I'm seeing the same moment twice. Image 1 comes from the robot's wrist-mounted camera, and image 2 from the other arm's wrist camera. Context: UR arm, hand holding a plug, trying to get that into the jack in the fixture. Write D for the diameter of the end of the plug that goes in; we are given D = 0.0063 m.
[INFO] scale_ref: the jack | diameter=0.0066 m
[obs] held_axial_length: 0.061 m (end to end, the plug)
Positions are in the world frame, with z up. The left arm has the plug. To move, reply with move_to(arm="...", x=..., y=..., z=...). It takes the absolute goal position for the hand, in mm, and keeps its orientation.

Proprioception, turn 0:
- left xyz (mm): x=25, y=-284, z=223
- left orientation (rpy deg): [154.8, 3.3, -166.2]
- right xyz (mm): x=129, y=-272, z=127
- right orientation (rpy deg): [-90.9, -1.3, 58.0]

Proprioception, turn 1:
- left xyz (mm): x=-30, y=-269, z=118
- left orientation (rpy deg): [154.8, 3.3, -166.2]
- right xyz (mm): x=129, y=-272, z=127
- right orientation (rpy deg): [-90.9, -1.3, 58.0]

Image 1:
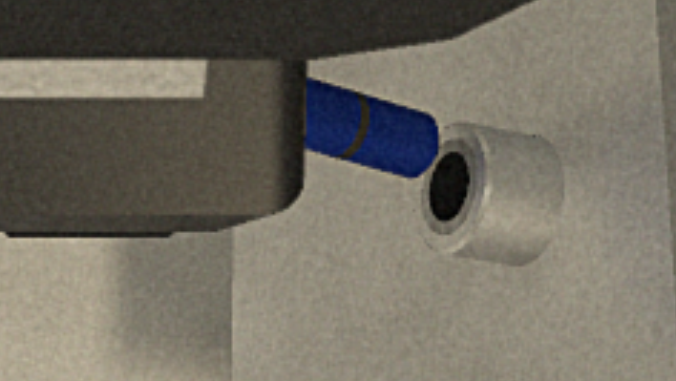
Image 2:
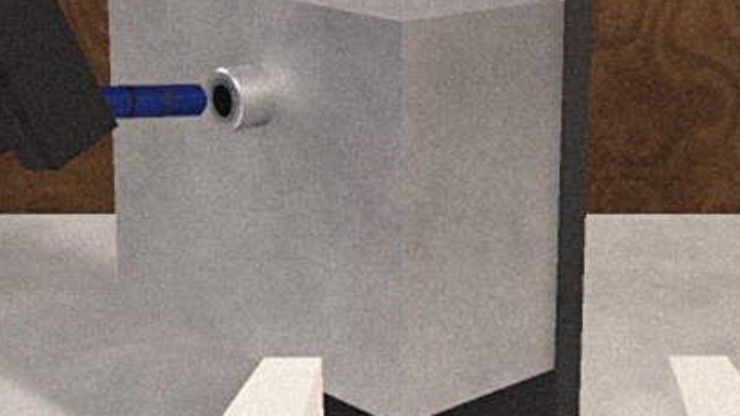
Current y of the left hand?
-269 mm
